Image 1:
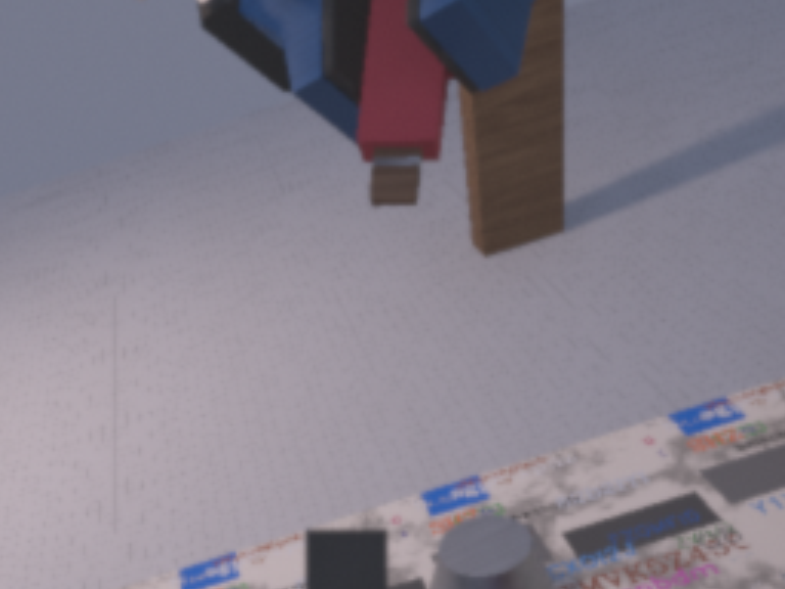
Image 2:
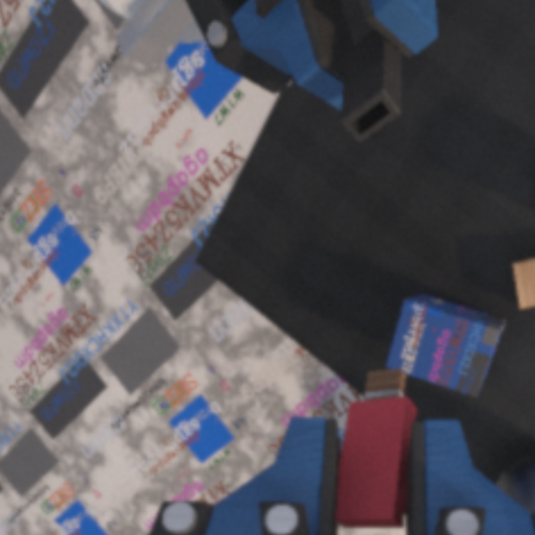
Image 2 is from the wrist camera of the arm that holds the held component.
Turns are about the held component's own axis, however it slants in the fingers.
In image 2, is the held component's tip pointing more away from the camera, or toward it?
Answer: away

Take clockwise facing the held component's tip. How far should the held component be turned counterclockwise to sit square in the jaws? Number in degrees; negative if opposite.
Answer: 25

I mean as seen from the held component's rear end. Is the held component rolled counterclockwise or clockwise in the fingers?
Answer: counterclockwise

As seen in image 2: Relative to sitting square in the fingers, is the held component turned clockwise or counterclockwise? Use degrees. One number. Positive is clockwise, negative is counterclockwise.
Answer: -25

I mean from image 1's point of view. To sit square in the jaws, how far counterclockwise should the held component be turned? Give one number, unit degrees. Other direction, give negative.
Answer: 25

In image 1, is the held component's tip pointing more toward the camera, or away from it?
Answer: toward
